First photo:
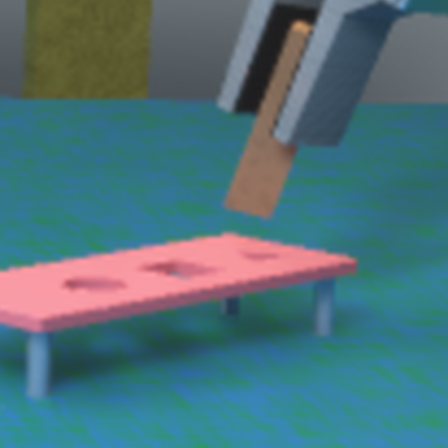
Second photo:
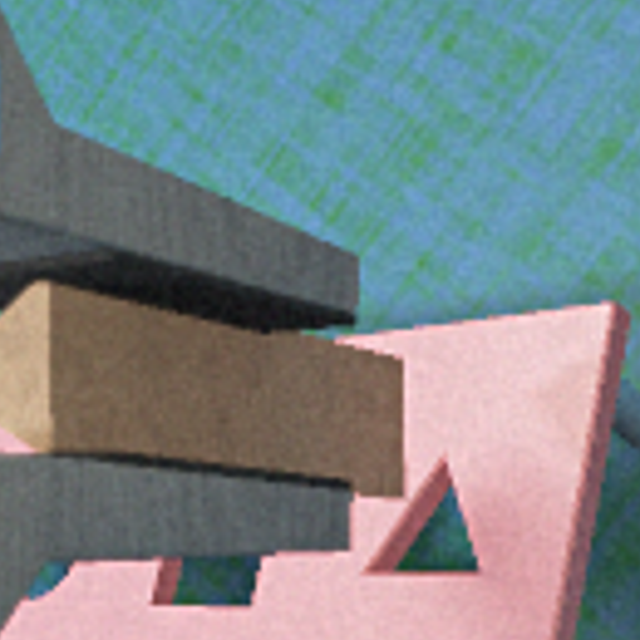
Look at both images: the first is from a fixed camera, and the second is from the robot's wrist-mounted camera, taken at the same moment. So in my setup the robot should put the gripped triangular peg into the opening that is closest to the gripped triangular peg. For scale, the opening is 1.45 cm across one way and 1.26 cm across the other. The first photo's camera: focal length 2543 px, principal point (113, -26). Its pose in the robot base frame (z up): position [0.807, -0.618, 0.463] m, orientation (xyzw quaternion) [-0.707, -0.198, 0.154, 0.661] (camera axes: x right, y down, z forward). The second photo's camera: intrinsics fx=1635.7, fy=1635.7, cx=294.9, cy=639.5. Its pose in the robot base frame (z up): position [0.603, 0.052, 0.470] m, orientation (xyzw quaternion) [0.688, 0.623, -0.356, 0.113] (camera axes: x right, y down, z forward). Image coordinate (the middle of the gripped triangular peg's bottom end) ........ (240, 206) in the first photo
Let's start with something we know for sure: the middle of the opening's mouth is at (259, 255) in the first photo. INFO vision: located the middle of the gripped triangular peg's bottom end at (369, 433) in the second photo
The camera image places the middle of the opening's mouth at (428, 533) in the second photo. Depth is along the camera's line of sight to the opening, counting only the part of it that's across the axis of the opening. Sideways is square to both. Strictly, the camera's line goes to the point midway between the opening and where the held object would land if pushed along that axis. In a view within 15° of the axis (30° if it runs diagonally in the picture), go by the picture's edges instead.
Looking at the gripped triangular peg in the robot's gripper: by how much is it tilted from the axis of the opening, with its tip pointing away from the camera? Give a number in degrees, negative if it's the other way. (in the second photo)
13.8
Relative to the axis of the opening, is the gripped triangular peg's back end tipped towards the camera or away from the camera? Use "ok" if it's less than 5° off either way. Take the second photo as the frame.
towards
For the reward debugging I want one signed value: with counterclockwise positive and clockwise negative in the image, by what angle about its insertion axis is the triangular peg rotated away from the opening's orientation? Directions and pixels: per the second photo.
-27.1°
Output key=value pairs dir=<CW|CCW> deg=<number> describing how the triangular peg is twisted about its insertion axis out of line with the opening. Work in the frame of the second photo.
dir=CW deg=27.1
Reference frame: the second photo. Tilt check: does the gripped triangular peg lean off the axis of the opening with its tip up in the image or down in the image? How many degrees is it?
up, 12.3°
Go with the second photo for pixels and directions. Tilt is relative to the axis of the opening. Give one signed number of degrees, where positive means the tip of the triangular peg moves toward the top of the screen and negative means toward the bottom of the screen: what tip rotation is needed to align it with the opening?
-12.3
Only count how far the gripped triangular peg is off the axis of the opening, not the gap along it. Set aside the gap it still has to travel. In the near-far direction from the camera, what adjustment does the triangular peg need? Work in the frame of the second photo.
Move it nearer the camera.
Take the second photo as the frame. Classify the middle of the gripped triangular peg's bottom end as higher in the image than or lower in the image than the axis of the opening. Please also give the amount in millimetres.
higher, 5.5 mm
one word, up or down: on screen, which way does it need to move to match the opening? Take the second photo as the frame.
down
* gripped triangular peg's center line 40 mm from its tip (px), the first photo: (295, 65)
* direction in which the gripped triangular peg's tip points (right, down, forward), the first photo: [-0.34, 0.92, 0.19]
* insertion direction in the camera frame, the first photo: [-0.04, 1.00, 0.08]
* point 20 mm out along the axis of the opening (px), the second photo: (307, 462)
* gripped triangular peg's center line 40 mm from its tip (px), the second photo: (99, 386)
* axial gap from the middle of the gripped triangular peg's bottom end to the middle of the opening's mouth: 11.7 mm
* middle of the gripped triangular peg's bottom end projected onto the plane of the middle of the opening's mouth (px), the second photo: (436, 475)
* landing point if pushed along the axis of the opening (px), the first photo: (238, 251)
